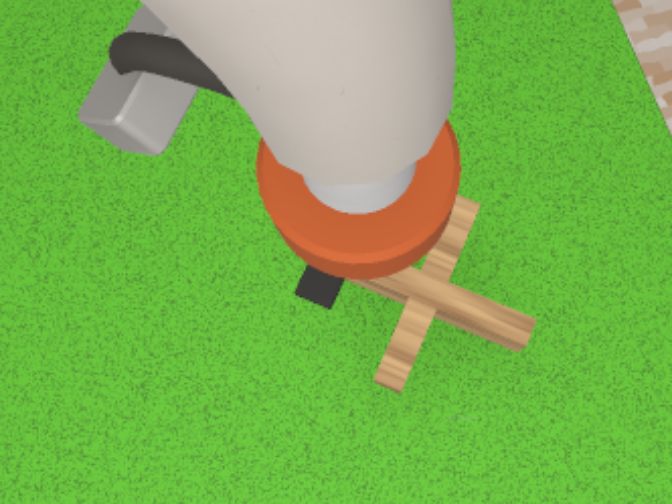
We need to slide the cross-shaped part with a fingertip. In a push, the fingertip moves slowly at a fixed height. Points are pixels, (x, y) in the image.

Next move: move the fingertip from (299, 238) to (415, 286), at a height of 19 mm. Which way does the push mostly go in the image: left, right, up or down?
right

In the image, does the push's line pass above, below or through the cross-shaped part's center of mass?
Through it

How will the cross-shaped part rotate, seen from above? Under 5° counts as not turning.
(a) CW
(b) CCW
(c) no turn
c
